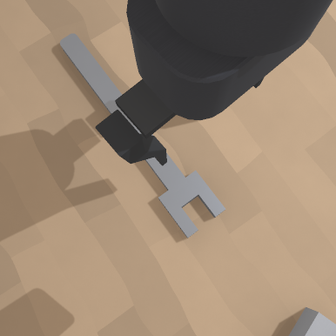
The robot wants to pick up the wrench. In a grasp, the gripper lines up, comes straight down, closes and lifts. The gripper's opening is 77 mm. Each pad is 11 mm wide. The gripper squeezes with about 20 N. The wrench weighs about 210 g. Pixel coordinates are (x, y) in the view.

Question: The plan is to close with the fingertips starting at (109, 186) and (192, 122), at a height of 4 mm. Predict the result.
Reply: It's held firmly, and lifts cleanly.
